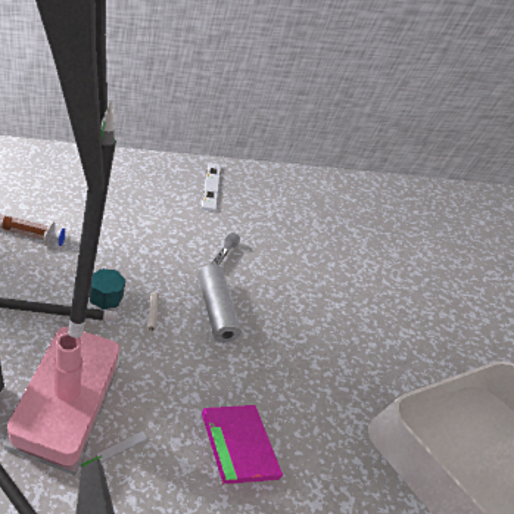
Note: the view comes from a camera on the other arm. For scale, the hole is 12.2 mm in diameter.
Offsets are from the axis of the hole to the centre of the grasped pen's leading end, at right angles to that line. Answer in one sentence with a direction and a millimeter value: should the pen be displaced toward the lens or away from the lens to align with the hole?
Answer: It should be displaced 5.1 mm toward the lens.
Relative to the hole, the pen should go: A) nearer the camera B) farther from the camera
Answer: A
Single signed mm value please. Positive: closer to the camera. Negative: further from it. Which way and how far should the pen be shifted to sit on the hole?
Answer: 5.1
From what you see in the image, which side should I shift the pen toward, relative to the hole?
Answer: The left
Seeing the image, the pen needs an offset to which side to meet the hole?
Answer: The left
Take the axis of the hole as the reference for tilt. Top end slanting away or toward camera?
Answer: away
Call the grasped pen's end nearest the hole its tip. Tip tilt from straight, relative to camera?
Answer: 2° toward the camera.
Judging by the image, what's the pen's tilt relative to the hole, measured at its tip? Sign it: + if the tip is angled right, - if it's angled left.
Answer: -4°
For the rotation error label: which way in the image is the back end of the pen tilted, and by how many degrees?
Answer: Right, 4°
